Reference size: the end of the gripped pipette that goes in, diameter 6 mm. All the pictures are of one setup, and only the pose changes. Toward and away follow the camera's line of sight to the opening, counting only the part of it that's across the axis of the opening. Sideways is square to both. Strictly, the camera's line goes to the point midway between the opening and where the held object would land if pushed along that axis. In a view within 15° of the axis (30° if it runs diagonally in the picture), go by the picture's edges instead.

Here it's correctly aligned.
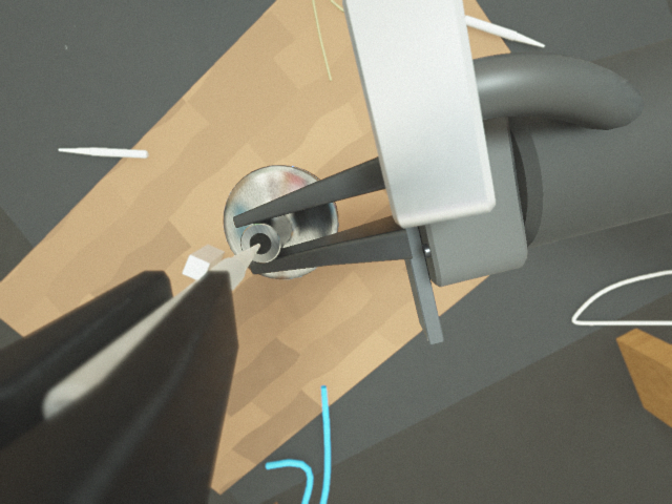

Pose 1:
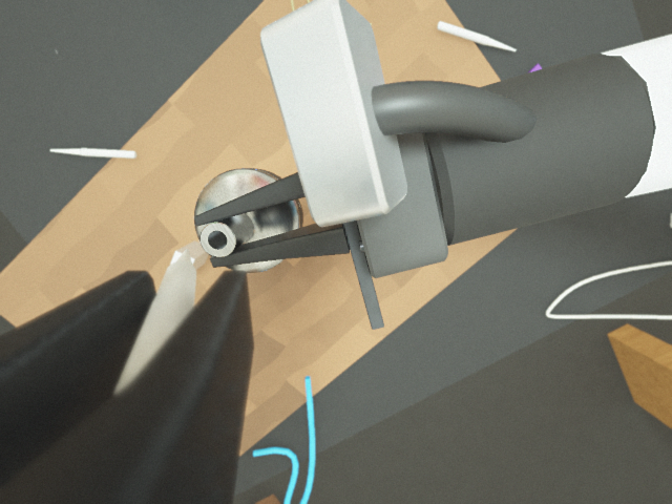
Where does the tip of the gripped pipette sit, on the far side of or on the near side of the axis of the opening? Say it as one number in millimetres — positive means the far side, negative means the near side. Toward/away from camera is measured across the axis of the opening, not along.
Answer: +1.9
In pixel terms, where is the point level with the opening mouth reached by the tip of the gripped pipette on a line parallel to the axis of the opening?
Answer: [210, 237]
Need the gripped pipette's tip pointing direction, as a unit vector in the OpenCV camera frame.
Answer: [-0.36, -0.19, 0.91]

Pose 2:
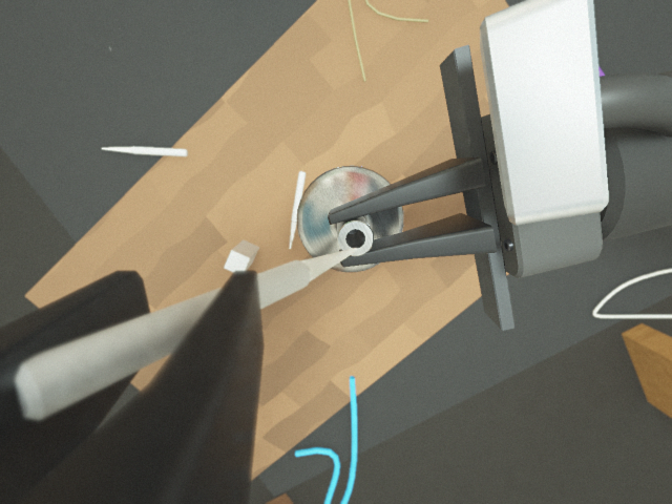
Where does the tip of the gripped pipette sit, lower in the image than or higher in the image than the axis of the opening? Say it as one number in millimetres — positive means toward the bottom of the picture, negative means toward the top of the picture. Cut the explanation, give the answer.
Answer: -1.1
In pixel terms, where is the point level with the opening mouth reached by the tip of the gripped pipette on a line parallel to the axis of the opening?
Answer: [352, 236]
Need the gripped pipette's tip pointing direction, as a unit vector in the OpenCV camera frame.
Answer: [0.49, -0.20, 0.85]

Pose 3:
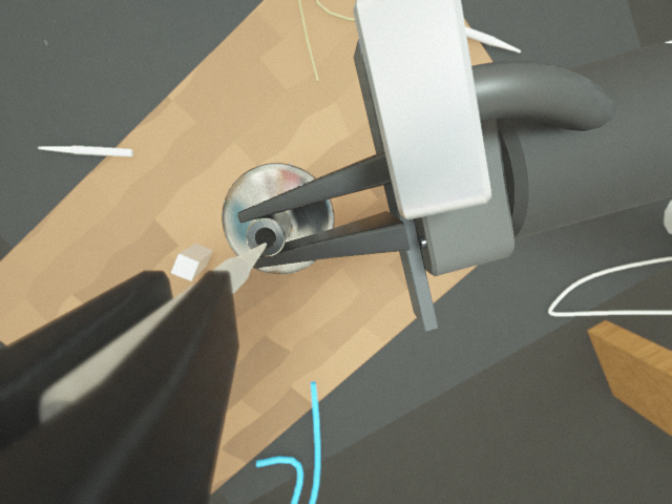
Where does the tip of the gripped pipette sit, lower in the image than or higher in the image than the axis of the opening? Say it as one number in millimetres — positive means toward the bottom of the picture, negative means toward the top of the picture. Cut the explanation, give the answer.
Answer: +0.9
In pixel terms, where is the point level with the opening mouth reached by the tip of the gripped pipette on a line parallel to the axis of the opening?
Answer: [268, 240]
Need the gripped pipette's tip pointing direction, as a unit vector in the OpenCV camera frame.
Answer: [0.03, -0.23, 0.97]

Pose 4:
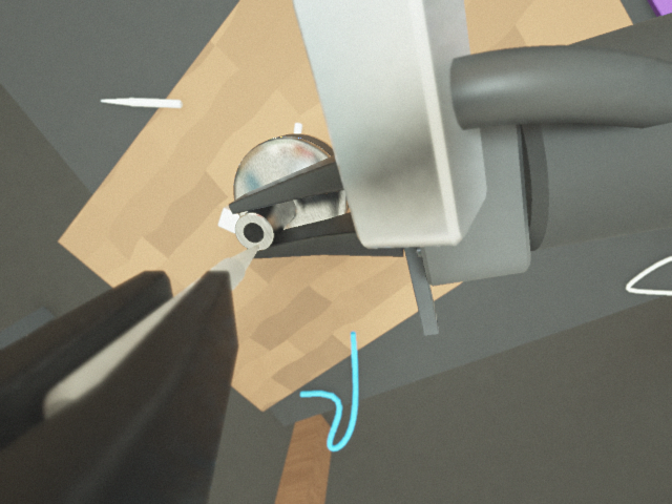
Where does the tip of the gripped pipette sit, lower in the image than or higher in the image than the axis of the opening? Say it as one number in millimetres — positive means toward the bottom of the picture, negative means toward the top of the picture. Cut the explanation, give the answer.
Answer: +2.6
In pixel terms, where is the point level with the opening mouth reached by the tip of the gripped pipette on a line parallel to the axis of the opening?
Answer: [263, 240]
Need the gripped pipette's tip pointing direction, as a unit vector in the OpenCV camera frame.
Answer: [0.00, -0.22, 0.97]

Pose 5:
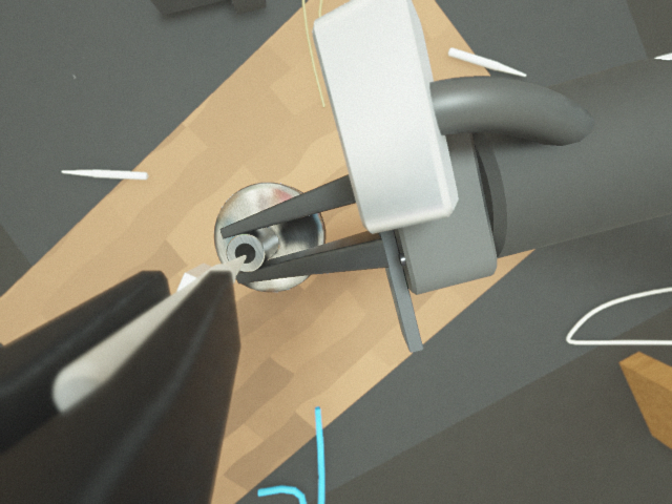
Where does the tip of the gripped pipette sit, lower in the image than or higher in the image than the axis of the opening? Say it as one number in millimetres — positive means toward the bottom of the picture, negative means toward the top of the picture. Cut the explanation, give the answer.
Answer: -0.2
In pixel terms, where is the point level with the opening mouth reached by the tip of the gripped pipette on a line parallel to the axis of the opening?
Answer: [250, 253]
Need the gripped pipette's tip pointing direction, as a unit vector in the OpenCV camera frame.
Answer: [-0.08, -0.15, 0.99]

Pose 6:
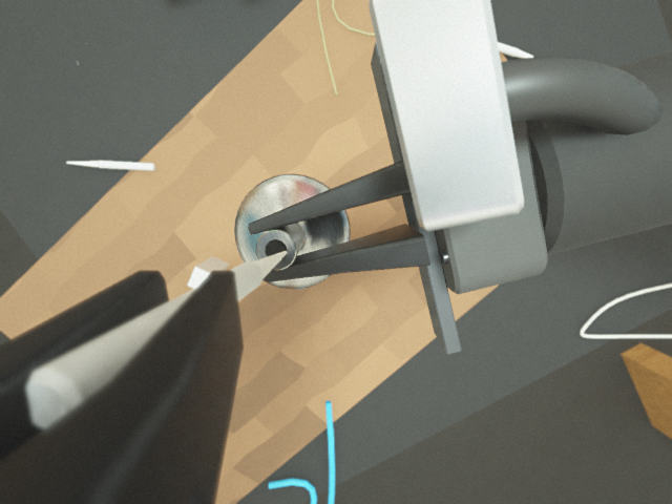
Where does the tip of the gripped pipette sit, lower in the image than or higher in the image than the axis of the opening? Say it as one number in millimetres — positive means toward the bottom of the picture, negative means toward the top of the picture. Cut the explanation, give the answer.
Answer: +0.5
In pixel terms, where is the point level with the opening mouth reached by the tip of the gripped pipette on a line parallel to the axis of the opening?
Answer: [286, 251]
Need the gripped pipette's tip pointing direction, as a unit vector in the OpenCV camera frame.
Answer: [0.14, -0.18, 0.97]

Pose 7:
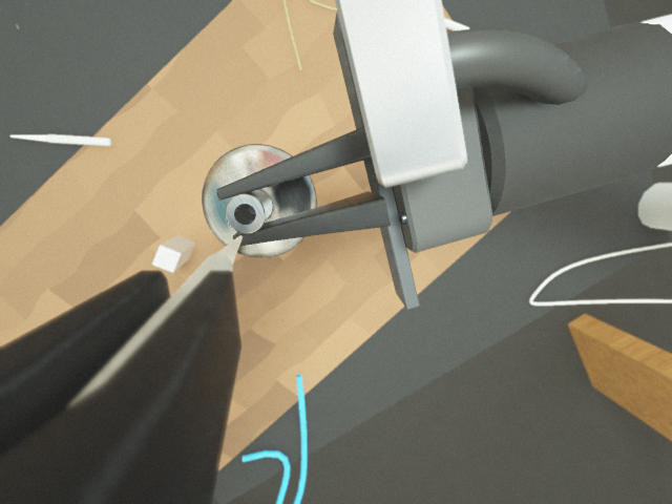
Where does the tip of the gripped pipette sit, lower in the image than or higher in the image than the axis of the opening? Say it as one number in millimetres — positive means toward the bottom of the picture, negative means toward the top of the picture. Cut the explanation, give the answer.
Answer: +7.0
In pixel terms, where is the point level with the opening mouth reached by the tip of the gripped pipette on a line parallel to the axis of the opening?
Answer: [244, 232]
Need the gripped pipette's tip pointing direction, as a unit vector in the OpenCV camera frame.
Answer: [-0.10, -0.27, 0.96]
